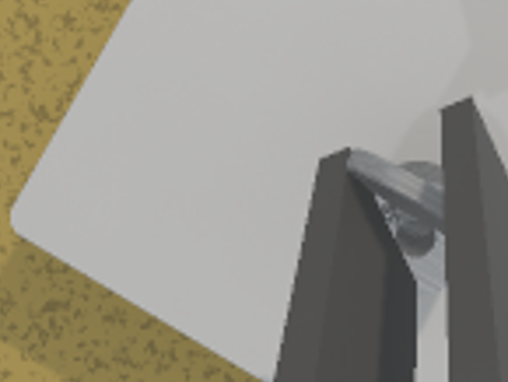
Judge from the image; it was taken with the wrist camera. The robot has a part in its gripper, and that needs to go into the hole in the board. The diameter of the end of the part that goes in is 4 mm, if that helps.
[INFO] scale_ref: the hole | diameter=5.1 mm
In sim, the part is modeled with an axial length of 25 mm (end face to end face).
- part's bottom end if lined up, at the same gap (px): [414, 244]
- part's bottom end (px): [397, 210]
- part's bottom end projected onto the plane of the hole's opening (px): [399, 203]
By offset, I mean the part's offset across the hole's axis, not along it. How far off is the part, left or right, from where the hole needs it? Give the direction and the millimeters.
2.8 mm left
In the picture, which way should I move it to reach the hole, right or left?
right
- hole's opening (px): [415, 237]
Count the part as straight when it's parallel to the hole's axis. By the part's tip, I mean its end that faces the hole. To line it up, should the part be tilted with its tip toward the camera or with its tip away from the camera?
Tilt it 19° with its tip toward the camera.
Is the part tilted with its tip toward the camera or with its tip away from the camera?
It's tilted 19° with its tip away from the camera.
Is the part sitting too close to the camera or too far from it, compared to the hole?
Too close
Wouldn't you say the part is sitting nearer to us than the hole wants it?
Yes
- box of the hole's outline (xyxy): [395, 217, 435, 257]
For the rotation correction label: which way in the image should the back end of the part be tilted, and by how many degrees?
Left, 7°
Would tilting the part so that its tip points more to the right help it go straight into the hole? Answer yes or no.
yes
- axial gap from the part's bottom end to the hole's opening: 0.30 cm
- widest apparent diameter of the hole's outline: 41 px
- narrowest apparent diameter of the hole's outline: 40 px
